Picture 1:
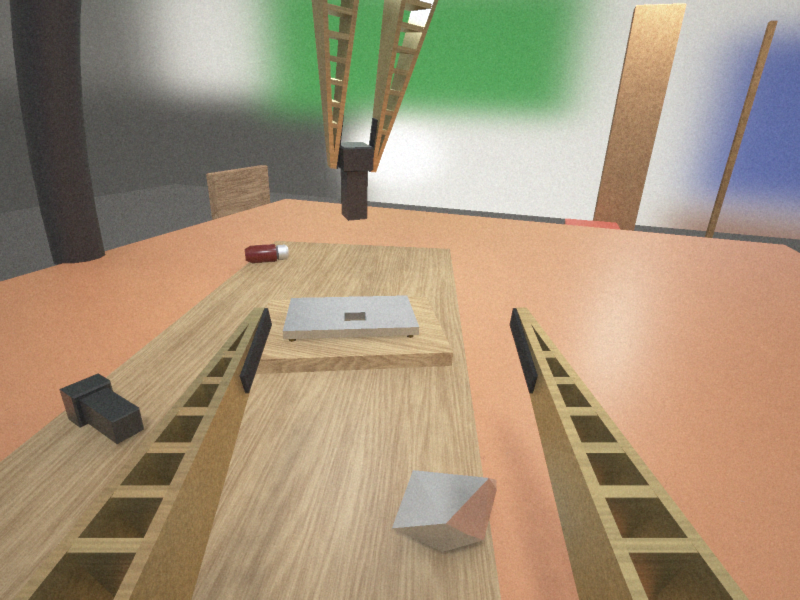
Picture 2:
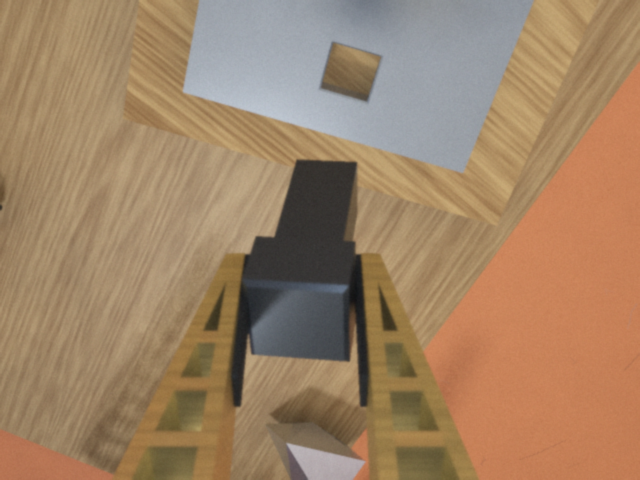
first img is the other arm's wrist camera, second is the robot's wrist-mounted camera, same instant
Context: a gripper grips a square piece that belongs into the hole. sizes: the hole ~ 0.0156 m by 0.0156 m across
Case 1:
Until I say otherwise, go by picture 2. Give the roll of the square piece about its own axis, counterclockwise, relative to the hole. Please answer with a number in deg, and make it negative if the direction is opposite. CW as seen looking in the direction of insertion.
16
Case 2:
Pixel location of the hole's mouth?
(350, 73)
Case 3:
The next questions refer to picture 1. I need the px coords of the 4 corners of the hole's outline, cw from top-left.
(344, 311), (364, 311), (365, 319), (344, 320)
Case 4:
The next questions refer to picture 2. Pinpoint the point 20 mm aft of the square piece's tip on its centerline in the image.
(316, 235)
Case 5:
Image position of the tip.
(328, 184)
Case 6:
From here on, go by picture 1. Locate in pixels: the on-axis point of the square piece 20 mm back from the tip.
(354, 188)
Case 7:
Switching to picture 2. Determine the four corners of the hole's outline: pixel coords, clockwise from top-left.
(333, 43), (381, 57), (367, 102), (320, 88)
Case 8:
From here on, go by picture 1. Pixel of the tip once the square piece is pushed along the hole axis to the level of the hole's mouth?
(355, 316)
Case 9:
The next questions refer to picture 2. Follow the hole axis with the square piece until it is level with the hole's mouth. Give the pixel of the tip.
(350, 74)
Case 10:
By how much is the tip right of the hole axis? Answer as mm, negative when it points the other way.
0.2
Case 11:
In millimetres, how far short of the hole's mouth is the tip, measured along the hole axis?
75.2 mm
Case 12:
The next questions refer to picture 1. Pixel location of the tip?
(354, 217)
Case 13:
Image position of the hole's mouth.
(354, 315)
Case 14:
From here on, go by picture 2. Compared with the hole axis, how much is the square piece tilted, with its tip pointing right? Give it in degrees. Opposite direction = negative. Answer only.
0
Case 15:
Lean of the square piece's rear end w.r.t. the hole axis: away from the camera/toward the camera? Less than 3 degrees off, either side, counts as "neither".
away
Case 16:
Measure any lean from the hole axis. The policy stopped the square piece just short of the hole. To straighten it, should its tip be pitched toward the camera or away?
Its tip should be pitched away from the camera.
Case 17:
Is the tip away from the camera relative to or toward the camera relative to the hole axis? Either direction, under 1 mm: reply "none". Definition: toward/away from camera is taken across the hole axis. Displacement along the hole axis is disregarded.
none
